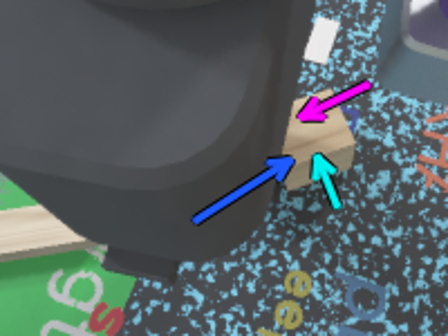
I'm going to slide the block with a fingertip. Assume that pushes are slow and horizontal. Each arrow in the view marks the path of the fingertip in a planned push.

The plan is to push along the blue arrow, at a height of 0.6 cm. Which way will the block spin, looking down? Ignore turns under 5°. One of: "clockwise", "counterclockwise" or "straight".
straight
